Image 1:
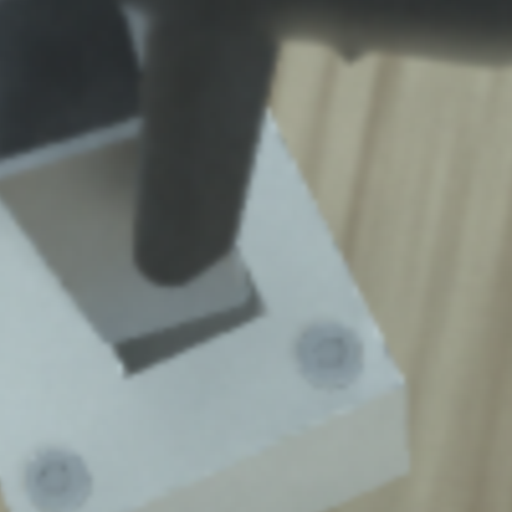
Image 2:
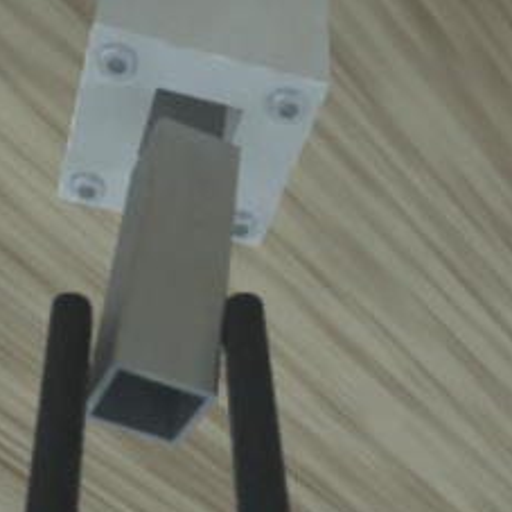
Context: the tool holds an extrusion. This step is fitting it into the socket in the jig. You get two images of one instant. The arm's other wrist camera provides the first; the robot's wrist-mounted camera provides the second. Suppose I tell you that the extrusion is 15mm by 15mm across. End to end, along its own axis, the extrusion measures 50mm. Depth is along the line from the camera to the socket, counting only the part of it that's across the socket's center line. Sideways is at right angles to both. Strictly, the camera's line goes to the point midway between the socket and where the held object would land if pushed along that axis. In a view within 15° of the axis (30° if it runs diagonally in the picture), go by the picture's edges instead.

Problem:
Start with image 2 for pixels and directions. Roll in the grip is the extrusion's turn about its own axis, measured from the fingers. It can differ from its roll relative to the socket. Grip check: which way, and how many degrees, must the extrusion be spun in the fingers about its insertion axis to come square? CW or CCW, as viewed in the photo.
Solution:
CCW 21.4°
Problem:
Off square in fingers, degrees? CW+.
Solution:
+21.4°
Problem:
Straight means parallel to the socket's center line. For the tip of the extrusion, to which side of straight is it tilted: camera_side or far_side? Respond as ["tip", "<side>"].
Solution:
["tip", "camera_side"]
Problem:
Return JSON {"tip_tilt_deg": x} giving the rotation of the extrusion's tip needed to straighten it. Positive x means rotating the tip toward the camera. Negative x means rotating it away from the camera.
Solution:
{"tip_tilt_deg": -2.3}
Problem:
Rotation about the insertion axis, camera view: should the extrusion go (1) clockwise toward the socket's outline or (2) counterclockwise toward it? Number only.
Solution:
2
